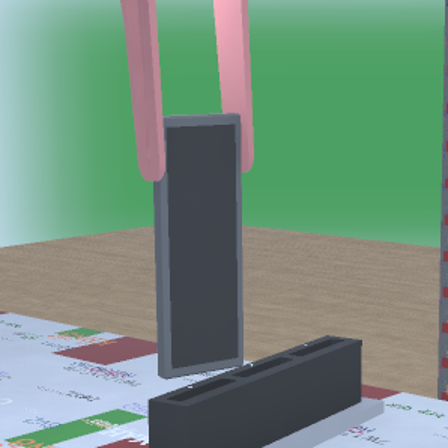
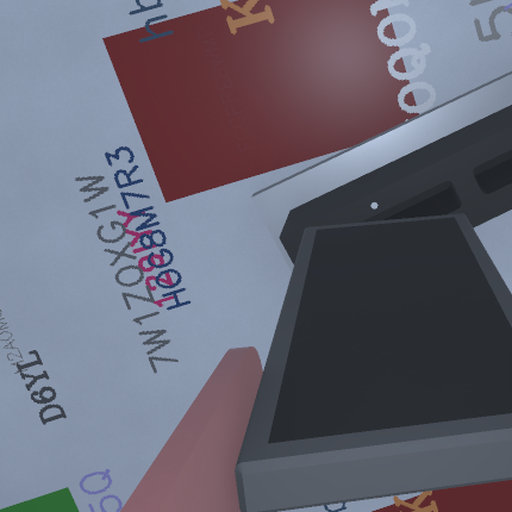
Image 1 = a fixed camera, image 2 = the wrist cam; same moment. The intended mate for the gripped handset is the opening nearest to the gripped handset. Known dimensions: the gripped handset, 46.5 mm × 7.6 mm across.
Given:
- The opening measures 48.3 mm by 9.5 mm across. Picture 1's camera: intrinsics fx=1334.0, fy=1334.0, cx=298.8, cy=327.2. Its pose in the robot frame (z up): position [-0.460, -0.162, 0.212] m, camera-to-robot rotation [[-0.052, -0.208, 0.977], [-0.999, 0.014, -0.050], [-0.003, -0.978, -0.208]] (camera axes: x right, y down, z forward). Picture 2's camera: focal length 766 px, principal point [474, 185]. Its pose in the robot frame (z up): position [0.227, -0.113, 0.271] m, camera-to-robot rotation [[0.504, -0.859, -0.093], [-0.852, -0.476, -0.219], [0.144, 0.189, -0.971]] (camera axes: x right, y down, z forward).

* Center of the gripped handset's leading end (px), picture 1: [201, 371]
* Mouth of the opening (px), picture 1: [202, 389]
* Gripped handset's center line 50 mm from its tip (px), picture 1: [199, 272]
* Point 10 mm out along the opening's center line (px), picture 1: [202, 369]
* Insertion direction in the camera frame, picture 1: [0.00, 0.98, 0.21]
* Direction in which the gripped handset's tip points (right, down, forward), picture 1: [0.00, 0.98, 0.21]
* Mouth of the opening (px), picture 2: [385, 227]
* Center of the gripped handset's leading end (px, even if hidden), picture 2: [386, 231]
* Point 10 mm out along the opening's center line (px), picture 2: [386, 235]
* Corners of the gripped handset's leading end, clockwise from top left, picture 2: [308, 229], [462, 216], [463, 234], [310, 248]
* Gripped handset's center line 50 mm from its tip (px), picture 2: [394, 286]
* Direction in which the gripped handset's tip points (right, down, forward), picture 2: [-0.14, -0.19, 0.97]
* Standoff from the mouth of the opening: 9 mm
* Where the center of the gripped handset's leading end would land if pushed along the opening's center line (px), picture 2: [385, 224]
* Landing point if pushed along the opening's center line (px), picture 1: [202, 389]

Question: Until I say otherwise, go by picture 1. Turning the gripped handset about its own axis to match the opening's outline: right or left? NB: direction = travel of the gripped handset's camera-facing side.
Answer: Right

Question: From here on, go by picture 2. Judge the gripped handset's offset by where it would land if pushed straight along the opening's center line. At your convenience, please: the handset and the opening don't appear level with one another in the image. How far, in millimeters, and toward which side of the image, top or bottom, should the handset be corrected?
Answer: Toward the bottom, 1 mm

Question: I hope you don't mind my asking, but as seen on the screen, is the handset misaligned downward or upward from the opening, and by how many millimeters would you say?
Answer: Upward, 1 mm
